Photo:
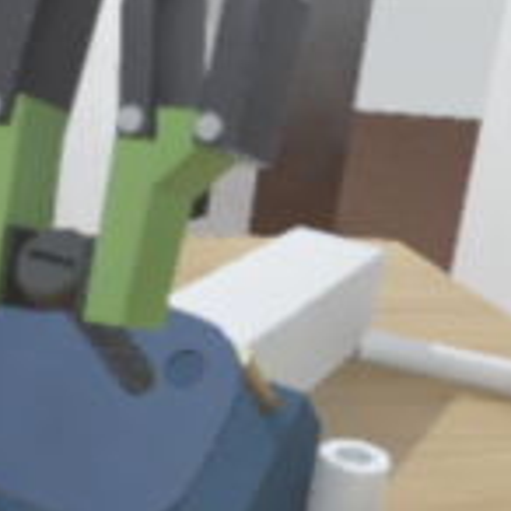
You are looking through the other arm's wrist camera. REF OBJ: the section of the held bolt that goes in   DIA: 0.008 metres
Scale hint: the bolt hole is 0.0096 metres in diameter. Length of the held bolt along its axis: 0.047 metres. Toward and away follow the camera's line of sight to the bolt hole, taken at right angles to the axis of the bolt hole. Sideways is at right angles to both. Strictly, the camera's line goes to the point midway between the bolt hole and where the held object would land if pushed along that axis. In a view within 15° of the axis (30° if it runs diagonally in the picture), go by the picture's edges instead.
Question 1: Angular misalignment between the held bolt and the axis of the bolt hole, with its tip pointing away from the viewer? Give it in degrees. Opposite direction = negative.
-1
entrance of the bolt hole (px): (184,369)
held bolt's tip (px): (139,379)
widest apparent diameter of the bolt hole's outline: 44 px
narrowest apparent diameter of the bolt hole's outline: 36 px
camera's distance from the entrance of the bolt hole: 29.0 cm
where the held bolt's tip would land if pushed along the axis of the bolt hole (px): (153,399)
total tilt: 1°
